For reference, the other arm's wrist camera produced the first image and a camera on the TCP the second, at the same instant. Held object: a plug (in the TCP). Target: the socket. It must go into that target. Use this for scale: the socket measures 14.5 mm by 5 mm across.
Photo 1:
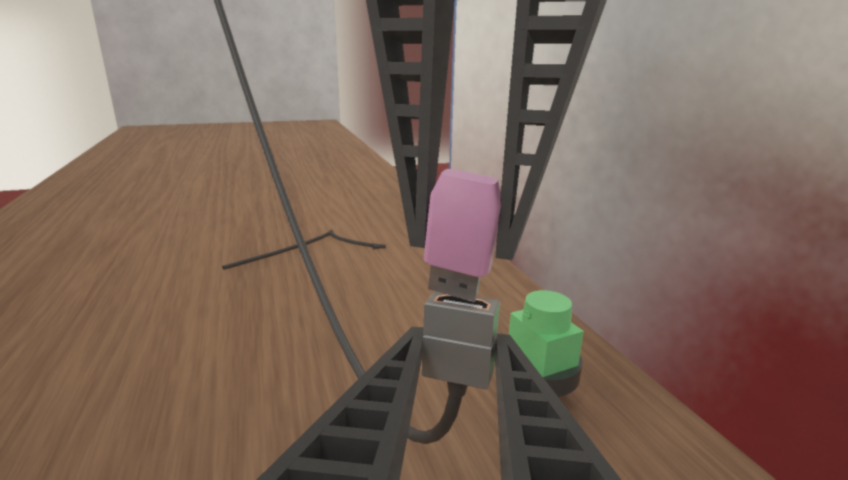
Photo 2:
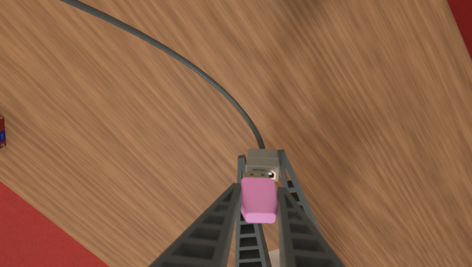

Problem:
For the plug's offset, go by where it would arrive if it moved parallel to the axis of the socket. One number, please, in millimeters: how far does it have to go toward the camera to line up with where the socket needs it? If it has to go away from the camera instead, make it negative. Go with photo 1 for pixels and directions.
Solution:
+2 mm

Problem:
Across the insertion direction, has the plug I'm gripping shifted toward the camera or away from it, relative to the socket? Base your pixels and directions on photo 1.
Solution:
It has shifted away from the camera.

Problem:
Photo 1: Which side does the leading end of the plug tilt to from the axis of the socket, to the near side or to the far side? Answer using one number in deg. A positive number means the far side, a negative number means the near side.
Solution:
7

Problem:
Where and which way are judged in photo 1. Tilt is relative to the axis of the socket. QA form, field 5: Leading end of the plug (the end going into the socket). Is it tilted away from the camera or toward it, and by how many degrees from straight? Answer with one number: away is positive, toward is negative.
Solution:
7°

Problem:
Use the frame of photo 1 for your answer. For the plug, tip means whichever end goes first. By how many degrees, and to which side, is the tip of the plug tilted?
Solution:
4° to the left

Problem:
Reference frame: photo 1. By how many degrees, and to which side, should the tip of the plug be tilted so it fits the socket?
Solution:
4° to the right
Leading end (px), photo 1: x=453, y=292
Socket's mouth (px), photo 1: x=462, y=301
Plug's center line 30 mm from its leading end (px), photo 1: x=467, y=194
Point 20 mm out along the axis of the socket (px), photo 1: x=467, y=234
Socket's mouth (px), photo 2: x=262, y=173
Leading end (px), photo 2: x=256, y=173
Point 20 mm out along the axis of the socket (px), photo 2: x=261, y=193
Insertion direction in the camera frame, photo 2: [0.11, -0.39, 0.92]
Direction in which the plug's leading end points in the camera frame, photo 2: [0.01, -0.49, 0.87]
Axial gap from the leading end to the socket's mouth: 2 mm
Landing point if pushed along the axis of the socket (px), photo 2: x=256, y=171
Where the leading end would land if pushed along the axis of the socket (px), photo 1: x=452, y=297
